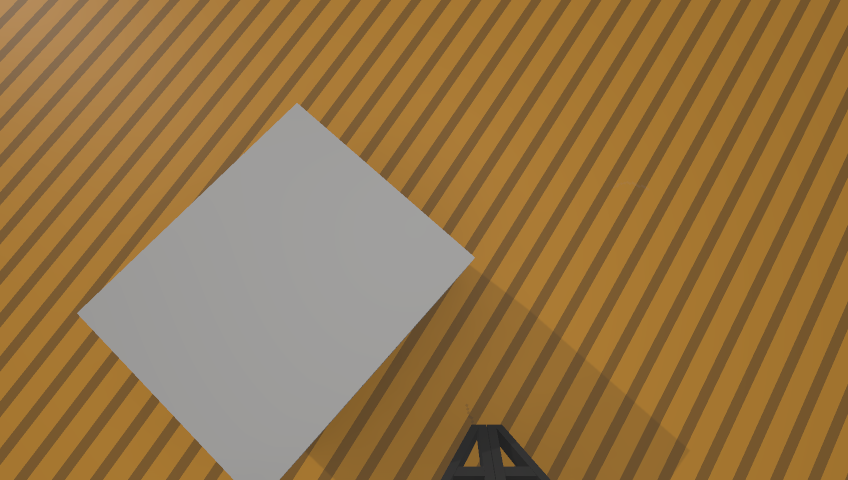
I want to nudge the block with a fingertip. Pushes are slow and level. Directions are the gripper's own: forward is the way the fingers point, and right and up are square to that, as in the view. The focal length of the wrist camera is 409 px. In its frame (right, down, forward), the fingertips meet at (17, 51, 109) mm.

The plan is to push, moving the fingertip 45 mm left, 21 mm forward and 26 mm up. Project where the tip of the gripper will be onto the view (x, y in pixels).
(321, 302)

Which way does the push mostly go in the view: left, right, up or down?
left

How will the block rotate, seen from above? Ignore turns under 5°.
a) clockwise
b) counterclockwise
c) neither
c
